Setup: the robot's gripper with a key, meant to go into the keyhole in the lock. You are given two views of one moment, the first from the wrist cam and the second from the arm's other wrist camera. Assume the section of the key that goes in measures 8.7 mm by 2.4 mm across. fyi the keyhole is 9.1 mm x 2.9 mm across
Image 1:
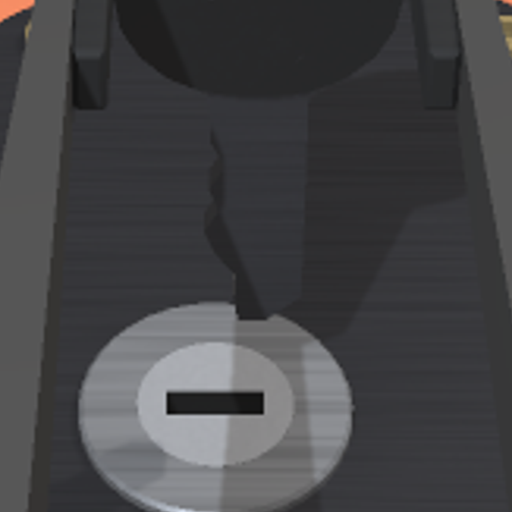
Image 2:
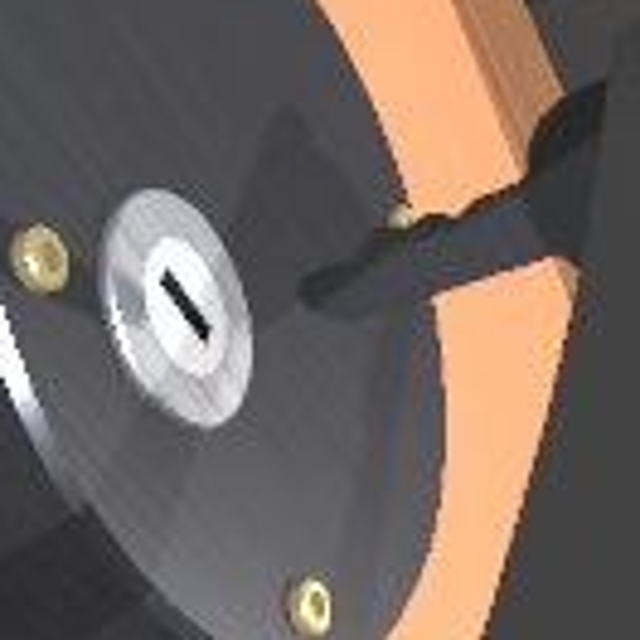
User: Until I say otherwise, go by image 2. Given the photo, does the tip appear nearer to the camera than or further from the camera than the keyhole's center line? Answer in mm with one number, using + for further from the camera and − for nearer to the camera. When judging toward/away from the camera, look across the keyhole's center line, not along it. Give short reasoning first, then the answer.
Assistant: Image 2: tip at (304, 294), keyhole at (186, 306)
Image 1: tip at (251, 310), keyhole at (215, 402)
Let g be the gap along the axis, d the offset away from image 2's camera, and s the offset downward in image 2
s ≈ 2.3 mm
In image 2 it looks 11.6 mm out along the axis: 0.87 g + 0.5 d = 11.6
In image 1 it looks 3.1 mm across the axis (right is positive): 0.54 d + 0.84 s = 3.1
Solving: g = 12.1 mm, d = 2.2 mm
Answer: 2.2
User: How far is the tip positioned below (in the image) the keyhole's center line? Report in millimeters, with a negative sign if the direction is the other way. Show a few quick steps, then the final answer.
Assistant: Tip at (304, 294), keyhole at (186, 306)
Gap along the axis ≈ 12.2 mm
Pushed straight in, it lands at (202, 324)
Its miss has a component of 22.4 px toward the bottom of the picture
Scale that way ≈ 9.6 px/mm
Offset = 22.4 / 9.6 = 2.3 mm
Answer: 2.3
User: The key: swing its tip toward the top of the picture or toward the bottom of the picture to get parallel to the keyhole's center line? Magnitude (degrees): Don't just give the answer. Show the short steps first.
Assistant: Tip at (304, 294)
30 mm back along its center line: (571, 206)
If it were straight, that would be at (570, 214)
The difference has a component of 7.6 px toward the top of the picture
At about 10.1 px/mm, that's 7.6 / 10.1 = 0.8 mm
Its tail end leans asin(0.8 / 30) = 2° that way, so its tip points toward the bottom of the picture
Answer: 2° up
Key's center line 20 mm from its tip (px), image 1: (254, 142)
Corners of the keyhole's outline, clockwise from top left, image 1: (167, 390), (263, 391), (264, 415), (166, 414)
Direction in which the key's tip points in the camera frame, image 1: [0.00, 0.81, 0.58]
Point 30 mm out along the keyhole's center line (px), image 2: (445, 227)
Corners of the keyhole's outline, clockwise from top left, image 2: (166, 265), (211, 328), (205, 346), (159, 283)
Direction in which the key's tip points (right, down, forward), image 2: [-0.93, 0.31, 0.22]
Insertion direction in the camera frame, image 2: [-0.93, 0.28, 0.25]
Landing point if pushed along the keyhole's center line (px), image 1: (249, 398)
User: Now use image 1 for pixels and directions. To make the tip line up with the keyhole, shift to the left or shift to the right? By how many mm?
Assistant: 3.1 mm left
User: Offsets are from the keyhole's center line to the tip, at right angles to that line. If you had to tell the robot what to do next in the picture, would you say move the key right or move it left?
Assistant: I'd say move it left.
